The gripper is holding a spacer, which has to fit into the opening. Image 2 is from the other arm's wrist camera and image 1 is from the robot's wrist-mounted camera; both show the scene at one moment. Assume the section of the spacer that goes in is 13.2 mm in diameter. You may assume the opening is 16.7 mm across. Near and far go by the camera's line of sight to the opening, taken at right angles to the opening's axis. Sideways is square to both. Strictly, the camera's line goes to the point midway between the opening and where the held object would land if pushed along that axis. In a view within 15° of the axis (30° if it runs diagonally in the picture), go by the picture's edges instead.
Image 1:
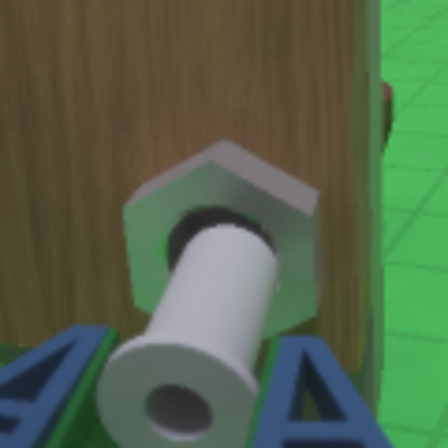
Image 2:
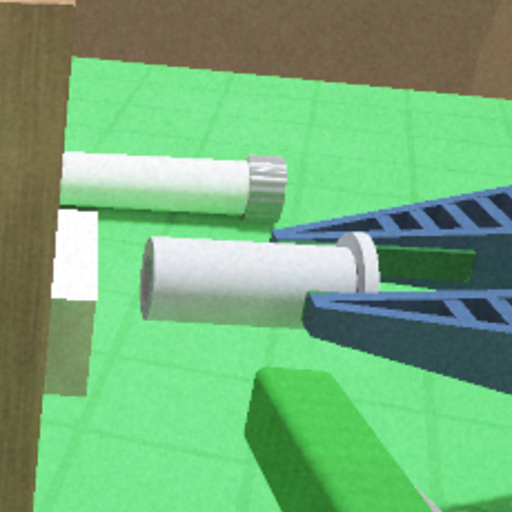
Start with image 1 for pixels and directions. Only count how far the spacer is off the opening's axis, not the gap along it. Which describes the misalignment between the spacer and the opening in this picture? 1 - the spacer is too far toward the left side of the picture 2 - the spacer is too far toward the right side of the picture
2
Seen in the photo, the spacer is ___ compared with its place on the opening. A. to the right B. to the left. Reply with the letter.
A
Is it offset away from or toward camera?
Toward
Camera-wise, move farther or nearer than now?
Farther
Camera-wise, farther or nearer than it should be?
Nearer
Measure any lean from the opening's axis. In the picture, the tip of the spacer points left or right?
left
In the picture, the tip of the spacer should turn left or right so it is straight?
right
